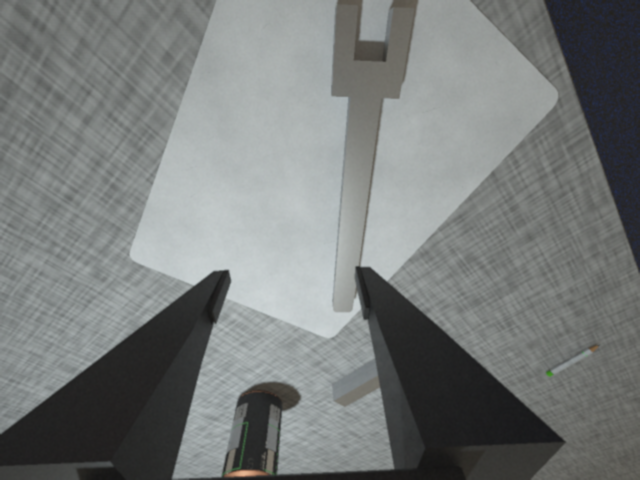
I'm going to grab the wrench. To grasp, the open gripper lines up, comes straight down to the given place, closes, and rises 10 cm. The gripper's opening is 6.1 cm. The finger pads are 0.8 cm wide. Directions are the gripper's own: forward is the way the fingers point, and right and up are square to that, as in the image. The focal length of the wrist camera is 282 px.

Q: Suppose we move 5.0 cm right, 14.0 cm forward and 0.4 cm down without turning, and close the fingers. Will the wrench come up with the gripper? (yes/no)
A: yes

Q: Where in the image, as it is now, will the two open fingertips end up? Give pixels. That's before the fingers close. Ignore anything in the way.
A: [321, 181] and [386, 180]

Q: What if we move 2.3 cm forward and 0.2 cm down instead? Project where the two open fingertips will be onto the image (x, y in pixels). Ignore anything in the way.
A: [240, 252] and [348, 249]

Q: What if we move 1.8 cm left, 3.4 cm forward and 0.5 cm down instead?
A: [215, 245] and [317, 243]

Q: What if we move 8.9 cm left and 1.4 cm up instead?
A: [27, 255] and [163, 252]

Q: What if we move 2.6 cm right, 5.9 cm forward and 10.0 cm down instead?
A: [297, 322] and [368, 319]

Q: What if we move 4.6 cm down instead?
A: [244, 337] and [350, 334]

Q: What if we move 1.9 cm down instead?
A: [236, 303] and [352, 300]

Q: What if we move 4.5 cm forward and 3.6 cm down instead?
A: [254, 275] and [342, 273]
